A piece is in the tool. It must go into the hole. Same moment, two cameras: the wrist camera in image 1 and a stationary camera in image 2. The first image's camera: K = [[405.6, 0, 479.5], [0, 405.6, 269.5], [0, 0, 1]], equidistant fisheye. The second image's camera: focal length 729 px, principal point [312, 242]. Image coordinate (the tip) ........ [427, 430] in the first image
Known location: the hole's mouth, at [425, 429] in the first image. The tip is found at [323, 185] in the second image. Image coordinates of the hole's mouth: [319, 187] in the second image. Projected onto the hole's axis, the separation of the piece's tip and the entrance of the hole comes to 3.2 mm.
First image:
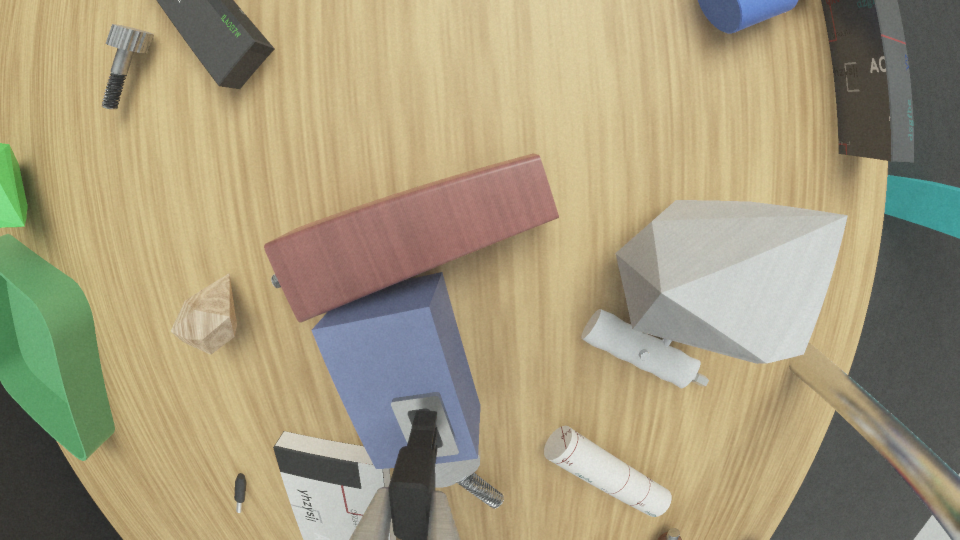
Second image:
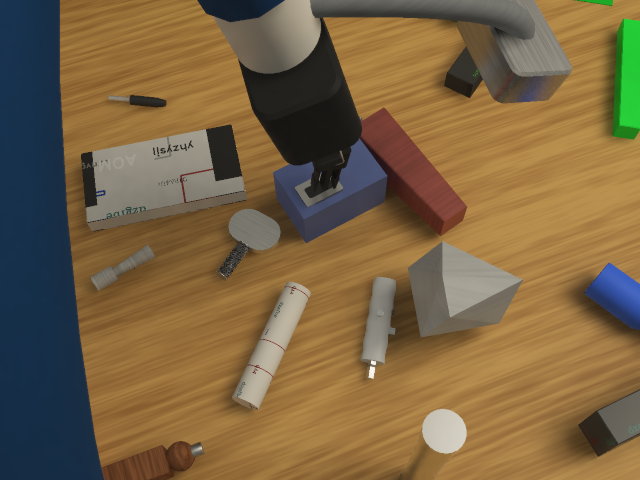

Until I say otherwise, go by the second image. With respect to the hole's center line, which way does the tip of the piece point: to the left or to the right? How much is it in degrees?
Left, 9°
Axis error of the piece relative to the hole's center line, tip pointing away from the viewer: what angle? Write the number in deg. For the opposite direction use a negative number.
0
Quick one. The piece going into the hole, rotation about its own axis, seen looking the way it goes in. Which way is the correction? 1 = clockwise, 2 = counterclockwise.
2
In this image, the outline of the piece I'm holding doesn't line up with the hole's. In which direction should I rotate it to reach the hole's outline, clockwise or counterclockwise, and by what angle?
Counterclockwise, 15°.
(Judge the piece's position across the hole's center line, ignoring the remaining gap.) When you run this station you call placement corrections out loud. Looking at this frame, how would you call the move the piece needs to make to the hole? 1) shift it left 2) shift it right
1
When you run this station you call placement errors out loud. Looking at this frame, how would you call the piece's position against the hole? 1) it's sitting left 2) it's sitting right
2
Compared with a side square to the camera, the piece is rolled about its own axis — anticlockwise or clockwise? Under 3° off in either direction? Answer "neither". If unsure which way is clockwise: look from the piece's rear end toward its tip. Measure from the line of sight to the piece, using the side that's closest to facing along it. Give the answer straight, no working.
Anticlockwise
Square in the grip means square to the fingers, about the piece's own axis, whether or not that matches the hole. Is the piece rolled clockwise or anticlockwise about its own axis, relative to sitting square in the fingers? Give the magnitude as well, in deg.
0°
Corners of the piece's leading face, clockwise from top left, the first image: [416, 410], [437, 411], [437, 448], [417, 447]
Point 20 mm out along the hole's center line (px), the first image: [417, 468]
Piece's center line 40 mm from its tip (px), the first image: [412, 504]
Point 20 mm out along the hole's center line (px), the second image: [318, 171]
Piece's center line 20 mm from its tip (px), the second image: [327, 169]
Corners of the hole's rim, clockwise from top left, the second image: [303, 189], [327, 176], [334, 186], [310, 199]
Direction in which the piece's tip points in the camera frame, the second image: [-0.13, 0.45, 0.88]
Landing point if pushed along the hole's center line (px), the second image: [323, 188]
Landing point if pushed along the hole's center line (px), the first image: [428, 424]
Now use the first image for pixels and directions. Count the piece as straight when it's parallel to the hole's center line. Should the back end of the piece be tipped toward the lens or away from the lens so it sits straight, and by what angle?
Away from the lens, 9°
